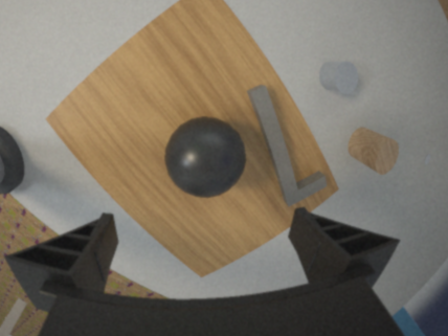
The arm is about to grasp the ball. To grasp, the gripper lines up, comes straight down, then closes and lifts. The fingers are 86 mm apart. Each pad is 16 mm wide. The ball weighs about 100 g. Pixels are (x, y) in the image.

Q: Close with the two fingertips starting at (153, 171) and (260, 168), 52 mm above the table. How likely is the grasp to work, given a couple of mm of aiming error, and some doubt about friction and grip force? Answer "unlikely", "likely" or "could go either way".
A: could go either way
